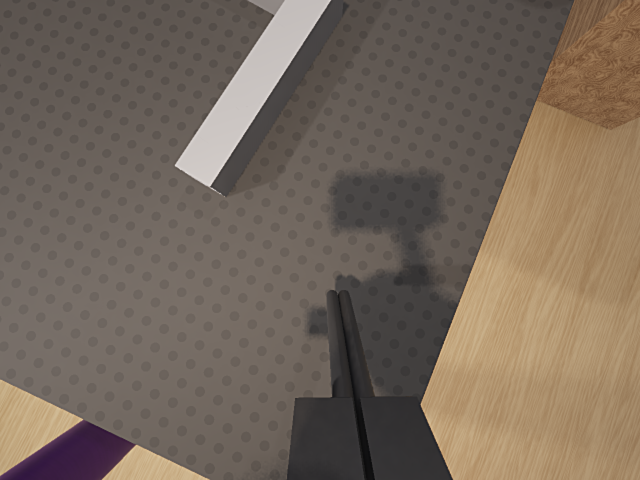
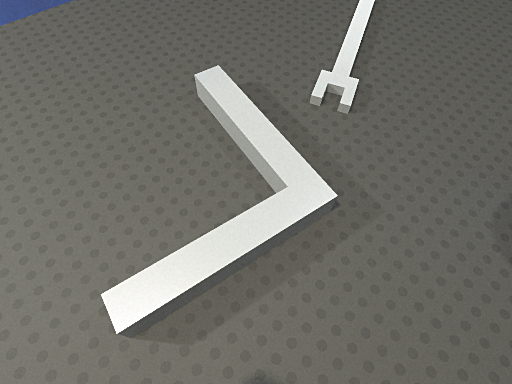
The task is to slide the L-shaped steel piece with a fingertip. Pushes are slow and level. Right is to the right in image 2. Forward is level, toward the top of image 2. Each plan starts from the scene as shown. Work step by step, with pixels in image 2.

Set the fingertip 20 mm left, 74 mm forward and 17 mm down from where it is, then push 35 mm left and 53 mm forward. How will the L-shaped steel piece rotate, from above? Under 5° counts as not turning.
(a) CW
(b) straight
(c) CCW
Center of mass: (240, 184)
Path: (153, 371) to (112, 275)
Looking along the push, its line passes 106 mm left of the center of mass.
Pushing on the left turns it clockwise.
Answer: a

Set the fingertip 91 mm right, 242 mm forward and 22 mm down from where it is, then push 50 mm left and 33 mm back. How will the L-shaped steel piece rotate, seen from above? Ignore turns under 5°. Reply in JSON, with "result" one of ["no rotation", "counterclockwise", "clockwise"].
Center of mass: (240, 184)
Path: (318, 145) to (259, 177)
Looking along the push, its line passes 1 mm left of the center of mass.
That leaves almost no lever to turn it.
Answer: {"result": "no rotation"}

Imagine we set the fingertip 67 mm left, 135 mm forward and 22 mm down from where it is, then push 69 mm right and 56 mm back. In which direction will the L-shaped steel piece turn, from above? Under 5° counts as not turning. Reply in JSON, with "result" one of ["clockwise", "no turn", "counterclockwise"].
Center of mass: (240, 184)
Path: (99, 266) to (195, 361)
Looking along the push, its line passes 107 mm right of the center of mass.
Pushing on the right turns it counterclockwise.
Answer: {"result": "counterclockwise"}

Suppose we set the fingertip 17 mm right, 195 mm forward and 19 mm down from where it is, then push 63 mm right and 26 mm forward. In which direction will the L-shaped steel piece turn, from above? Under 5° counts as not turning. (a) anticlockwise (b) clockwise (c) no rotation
Center of mass: (240, 184)
Path: (229, 188) to (308, 162)
The line of the push goes through the center of mass.
That leaves almost no lever to turn it.
Answer: c

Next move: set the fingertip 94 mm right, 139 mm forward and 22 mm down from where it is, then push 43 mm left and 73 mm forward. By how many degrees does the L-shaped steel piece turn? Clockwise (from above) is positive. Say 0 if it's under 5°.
Center of mass: (240, 184)
Path: (339, 263) to (273, 174)
Looking along the push, its line passes 29 mm right of the center of mass.
Pushing on the right turns it counterclockwise.
Answer: -22
